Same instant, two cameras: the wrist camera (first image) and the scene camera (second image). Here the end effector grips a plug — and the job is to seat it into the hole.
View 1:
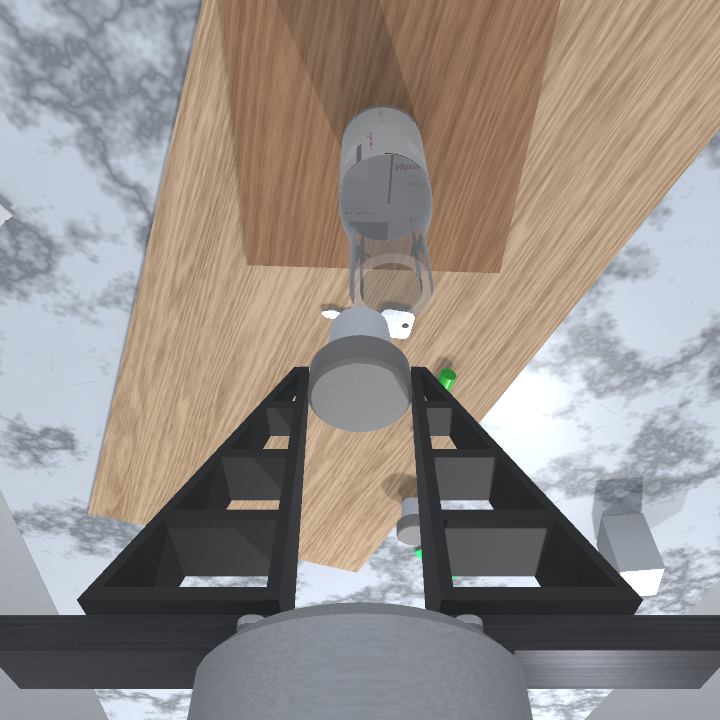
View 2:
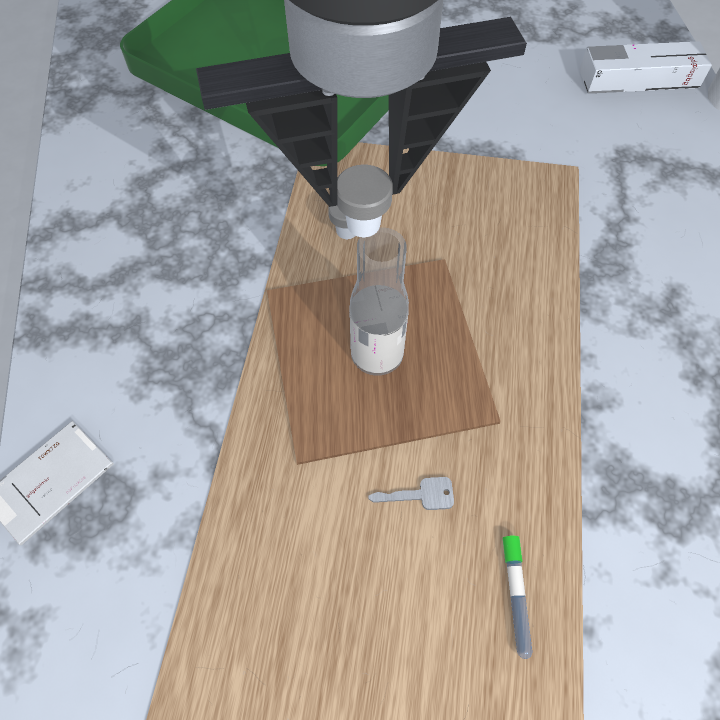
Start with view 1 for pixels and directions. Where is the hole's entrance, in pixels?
(391, 289)

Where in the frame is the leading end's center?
(359, 329)

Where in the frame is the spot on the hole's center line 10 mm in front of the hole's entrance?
(392, 308)

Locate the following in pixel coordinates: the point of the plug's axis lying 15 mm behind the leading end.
(359, 364)

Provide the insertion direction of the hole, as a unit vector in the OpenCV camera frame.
[0.00, -0.66, 0.75]

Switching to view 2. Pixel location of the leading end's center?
(363, 224)

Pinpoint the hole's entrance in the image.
(381, 246)

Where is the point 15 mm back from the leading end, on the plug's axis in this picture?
(363, 204)

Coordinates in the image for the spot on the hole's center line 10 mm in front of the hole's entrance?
(382, 234)

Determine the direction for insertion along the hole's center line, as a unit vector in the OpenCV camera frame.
[0.00, 0.48, 0.88]

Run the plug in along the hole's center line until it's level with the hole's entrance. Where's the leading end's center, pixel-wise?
(363, 250)

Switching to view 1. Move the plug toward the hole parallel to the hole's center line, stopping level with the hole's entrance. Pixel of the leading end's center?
(359, 288)

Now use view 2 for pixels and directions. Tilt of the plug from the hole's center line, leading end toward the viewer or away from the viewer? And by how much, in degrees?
0°

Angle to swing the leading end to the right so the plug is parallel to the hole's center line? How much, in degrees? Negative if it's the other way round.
0

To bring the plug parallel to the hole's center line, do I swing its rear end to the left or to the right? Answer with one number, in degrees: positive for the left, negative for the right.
0

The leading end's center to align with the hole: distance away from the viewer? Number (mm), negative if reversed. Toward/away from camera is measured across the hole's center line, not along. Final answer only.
2

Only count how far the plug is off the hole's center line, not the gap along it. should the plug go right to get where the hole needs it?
yes

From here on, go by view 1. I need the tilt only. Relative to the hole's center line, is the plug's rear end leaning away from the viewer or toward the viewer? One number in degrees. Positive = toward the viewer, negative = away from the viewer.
0
